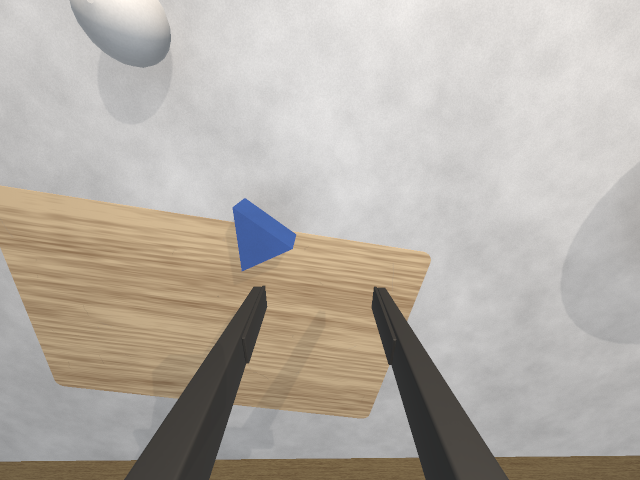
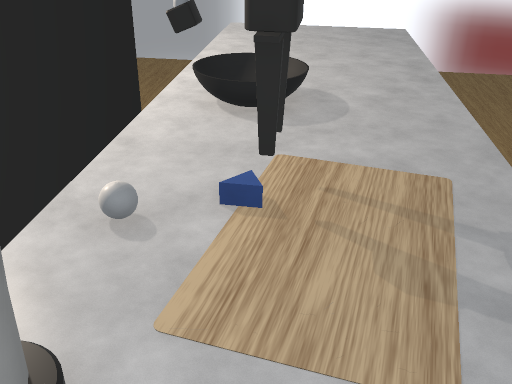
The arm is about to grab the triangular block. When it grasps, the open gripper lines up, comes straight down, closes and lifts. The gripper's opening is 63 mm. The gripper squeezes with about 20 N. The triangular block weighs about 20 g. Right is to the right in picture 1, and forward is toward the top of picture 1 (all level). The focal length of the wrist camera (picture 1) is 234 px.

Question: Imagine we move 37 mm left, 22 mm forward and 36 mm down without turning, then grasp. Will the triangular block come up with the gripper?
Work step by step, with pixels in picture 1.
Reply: Open fingertips: [221, 238] and [311, 239]
Their height above the table: 17 mm
Way in: clear.
The fingers overlap it by 9 mm from their tips.
Width at the pads: 35 mm
Once gripped, the pads press on it head-on.
Weight: about 20 g
Center of mass: [260, 236], 5 mm horizontally from the middle of where it's gripped
The pads can hold that.
Answer: Yes.
